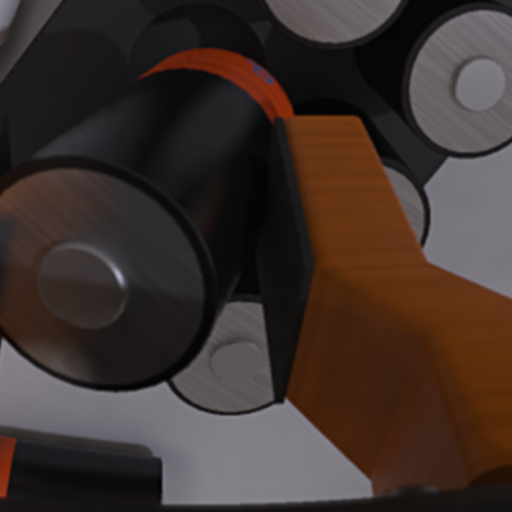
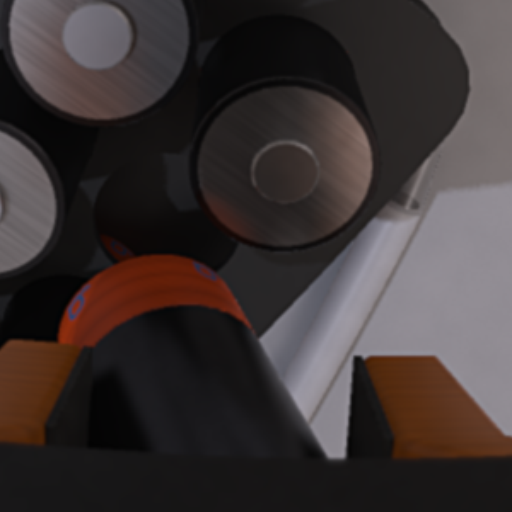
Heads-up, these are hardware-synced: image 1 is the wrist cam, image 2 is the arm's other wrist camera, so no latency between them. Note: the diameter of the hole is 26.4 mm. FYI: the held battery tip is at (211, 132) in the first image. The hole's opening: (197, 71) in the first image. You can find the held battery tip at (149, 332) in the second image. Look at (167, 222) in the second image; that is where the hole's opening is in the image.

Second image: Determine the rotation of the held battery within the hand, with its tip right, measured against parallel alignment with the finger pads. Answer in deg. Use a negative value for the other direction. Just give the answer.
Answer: -18
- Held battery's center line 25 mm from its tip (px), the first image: (161, 192)
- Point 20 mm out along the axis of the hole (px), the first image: (204, 102)
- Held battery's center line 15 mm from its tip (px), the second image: (175, 395)
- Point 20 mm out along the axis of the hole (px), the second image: (157, 280)
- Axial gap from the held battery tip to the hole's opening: 35.1 mm
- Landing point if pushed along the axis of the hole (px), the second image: (167, 221)
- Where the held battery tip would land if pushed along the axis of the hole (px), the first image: (197, 72)
